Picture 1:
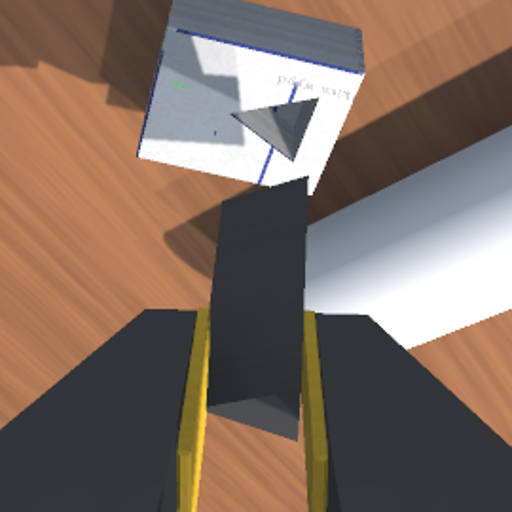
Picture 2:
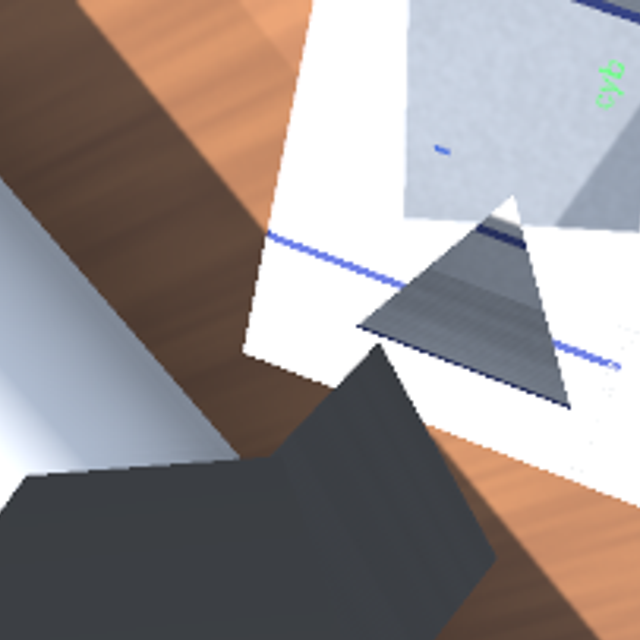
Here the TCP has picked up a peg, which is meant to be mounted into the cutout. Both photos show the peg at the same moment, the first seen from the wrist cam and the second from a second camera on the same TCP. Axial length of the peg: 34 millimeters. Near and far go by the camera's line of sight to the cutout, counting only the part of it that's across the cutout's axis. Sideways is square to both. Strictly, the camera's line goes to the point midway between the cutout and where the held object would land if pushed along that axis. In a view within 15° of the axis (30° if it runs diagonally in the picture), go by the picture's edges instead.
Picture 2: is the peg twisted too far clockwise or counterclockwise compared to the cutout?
counterclockwise

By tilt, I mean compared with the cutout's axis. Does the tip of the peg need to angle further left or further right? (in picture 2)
Further left
